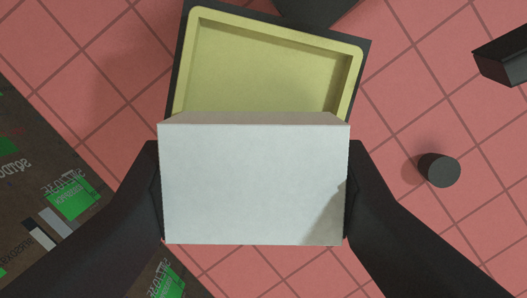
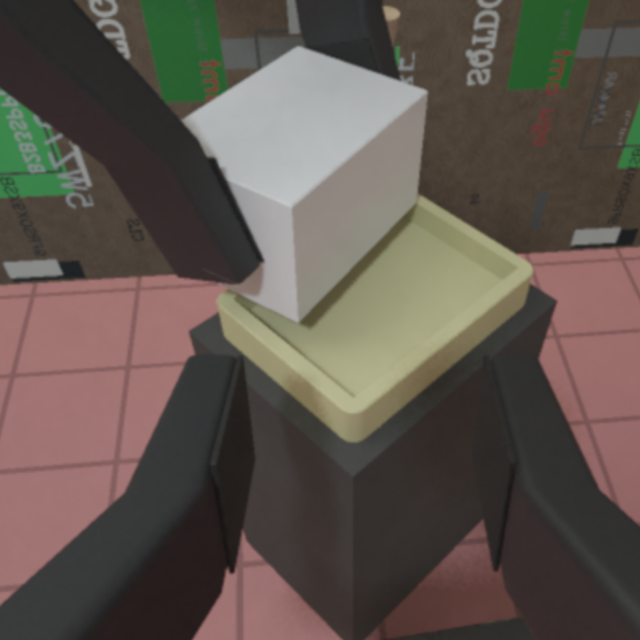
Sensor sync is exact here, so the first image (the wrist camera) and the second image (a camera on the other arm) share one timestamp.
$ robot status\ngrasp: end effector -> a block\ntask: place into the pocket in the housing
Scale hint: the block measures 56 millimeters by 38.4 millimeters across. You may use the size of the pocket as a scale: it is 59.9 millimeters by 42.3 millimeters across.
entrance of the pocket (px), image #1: (264, 92)
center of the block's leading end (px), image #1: (256, 159)
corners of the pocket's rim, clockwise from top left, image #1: (198, 16), (353, 55), (323, 160), (178, 127)
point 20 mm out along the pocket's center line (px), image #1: (266, 95)
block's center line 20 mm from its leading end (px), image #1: (254, 174)
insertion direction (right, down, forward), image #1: [-0.03, -0.23, 0.97]
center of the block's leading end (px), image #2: (300, 231)
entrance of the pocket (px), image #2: (379, 282)
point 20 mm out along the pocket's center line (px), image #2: (382, 220)
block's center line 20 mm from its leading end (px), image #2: (297, 165)
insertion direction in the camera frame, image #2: [-0.03, 0.62, 0.79]
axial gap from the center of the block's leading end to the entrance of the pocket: 2 mm
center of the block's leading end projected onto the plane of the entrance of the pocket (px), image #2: (300, 237)
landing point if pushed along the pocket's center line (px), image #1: (256, 157)
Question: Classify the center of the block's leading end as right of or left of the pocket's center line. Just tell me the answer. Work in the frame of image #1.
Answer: left
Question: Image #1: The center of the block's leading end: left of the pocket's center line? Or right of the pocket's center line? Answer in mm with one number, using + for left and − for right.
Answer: 3
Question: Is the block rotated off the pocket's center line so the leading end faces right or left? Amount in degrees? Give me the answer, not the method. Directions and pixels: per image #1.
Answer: 2.4 degrees right
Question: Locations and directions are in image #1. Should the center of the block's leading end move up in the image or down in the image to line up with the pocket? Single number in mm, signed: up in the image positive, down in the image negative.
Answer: 26
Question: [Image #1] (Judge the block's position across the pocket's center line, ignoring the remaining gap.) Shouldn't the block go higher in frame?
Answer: Yes
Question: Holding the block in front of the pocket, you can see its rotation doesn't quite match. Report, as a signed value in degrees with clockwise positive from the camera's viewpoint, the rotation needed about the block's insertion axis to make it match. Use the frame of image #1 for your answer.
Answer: +13.0 degrees
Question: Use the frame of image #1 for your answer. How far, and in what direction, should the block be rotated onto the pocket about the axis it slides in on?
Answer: 13.0 degrees clockwise
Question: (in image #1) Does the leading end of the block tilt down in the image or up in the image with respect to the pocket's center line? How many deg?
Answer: 0.1 degrees up
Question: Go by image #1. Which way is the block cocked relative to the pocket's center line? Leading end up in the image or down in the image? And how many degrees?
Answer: 0.1 degrees up
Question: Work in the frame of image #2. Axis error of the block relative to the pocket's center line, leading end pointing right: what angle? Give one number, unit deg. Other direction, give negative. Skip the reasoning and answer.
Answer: -1.2
